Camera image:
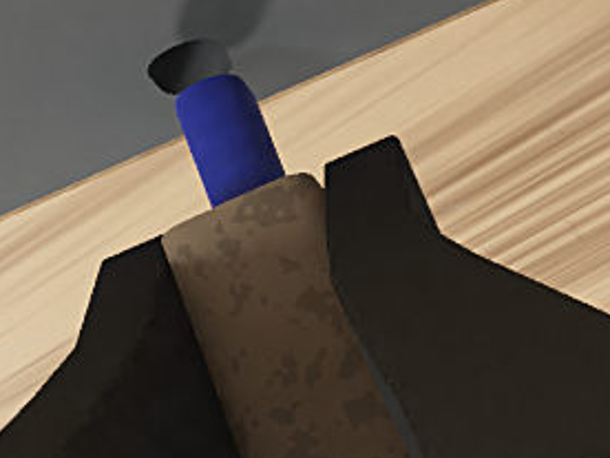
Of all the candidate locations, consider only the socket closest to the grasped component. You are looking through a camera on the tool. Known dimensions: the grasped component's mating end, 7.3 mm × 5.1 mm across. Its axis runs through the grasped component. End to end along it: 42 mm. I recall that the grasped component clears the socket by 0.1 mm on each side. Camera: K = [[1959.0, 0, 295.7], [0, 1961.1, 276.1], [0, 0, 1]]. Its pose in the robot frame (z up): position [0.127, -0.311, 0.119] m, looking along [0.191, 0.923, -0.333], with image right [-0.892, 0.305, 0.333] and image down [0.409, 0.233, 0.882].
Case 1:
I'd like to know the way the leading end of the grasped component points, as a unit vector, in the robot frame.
[0.01, 0.00, -1.00]
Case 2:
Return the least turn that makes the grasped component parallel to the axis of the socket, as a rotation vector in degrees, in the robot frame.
[0, 1, 0]
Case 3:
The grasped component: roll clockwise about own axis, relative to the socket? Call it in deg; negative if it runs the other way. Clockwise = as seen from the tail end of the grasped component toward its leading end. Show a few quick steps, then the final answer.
Across its leading end, its midline runs from (179, 115) to (247, 84)
Matched to the socket, that would run from (179, 115) to (247, 84)
So it's rolled about 0°
Answer: 0
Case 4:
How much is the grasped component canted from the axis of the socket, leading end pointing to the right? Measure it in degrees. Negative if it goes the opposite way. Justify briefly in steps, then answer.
Leading end at (213, 99)
20 mm back along its center line: (316, 365)
If it were straight, that would be at (313, 366)
The difference has a component of 3.3 px to the right
At about 15.66 px/mm, that's 3.3 / 15.66 = 0.2 mm
Its tail end leans asin(0.2 / 20) = 1° that way, so its leading end points to the left
Answer: -1
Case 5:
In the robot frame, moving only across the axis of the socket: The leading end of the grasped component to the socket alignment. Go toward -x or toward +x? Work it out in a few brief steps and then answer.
Move to the right ≈ -0.7 mm, along [-0.98, 0.21, 0.00]
Move away from the viewer ≈ -0.3 mm, along [0.21, 0.98, 0.00]
x: -0.7 × -0.98 + -0.3 × 0.21 = 0.6 mm
Answer: +x
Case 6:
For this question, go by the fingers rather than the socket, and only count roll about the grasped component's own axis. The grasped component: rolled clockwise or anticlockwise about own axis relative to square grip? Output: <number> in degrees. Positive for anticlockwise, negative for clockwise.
0
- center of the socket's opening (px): (190, 67)
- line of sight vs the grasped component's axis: 65°
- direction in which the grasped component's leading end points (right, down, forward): [-0.34, -0.88, 0.33]
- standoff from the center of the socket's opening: 2.7 mm
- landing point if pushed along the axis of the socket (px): (200, 65)
